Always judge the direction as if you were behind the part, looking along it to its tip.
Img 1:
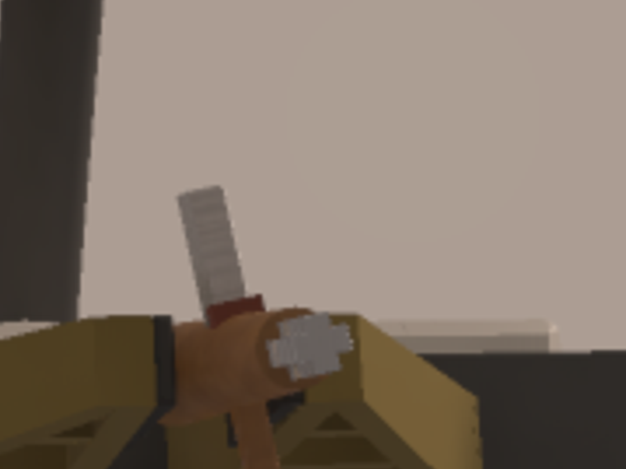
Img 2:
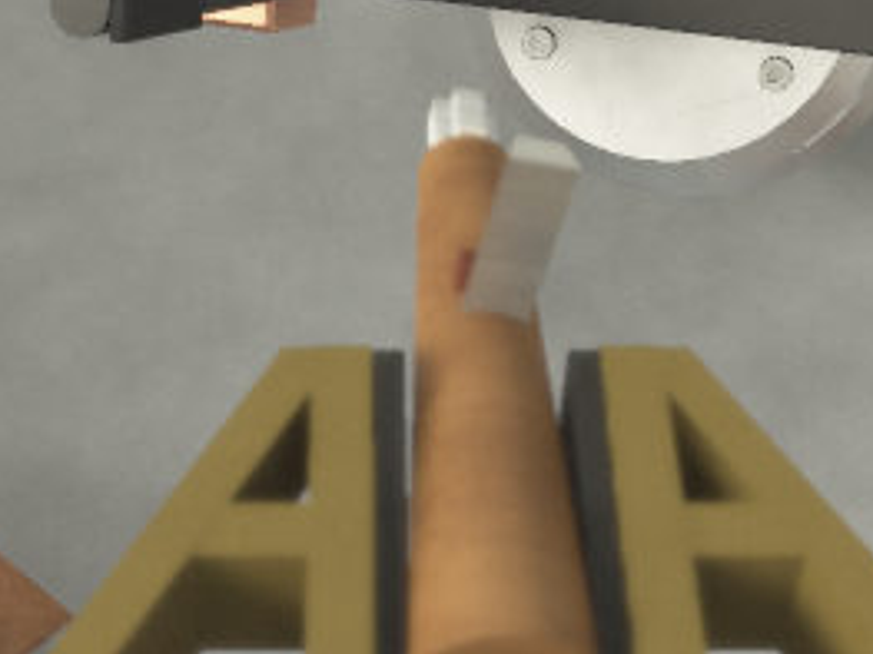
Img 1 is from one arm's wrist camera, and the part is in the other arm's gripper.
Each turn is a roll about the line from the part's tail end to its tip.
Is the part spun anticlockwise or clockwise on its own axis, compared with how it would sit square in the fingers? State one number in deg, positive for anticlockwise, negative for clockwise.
-12
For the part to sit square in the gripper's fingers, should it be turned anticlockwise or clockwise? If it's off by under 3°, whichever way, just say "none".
Anticlockwise
